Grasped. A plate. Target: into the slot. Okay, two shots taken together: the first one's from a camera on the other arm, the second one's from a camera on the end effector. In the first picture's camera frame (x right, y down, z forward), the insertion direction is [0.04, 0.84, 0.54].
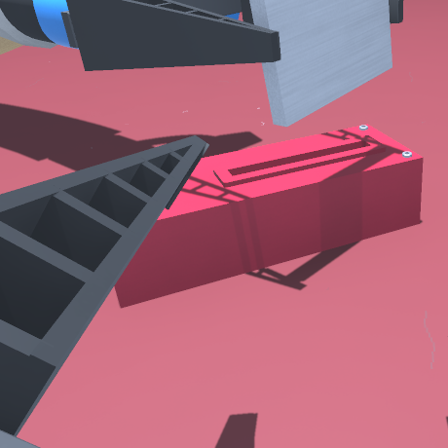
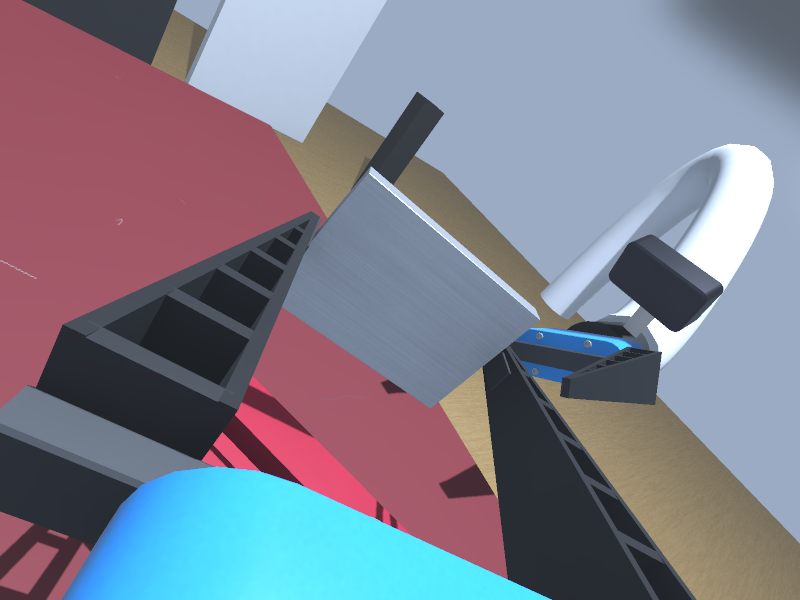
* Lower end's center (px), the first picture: (337,93)
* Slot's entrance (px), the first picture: (301,157)
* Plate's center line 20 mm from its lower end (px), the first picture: (331,43)
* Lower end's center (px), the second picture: (355,350)
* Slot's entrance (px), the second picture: (272,467)
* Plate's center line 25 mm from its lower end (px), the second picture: (403,303)
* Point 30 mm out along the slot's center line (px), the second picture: (321,409)
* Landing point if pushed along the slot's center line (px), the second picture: (303,414)
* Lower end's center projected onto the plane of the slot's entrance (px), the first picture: (340,174)

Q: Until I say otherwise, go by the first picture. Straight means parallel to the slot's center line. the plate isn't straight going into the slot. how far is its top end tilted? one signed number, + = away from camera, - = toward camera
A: -3°

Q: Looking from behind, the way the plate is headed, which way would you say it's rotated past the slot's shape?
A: Counterclockwise.

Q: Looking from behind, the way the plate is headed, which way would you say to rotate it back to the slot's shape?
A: Clockwise.

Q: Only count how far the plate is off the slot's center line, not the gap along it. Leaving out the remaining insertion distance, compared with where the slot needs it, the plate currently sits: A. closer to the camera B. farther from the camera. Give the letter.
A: A

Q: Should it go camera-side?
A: No.

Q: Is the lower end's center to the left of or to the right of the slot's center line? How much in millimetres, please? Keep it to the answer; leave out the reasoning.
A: 17 mm right

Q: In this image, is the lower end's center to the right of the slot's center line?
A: Yes
